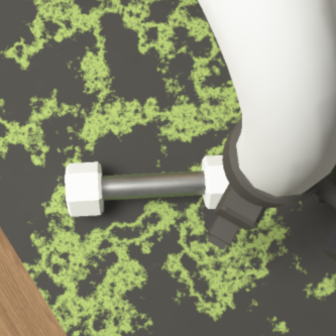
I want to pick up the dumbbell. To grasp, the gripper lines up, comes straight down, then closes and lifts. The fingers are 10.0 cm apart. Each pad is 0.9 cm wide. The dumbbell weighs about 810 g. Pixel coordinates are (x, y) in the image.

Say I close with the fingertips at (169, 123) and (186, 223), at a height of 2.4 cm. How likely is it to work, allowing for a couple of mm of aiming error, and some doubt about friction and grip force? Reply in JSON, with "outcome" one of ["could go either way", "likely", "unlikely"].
{"outcome": "could go either way"}
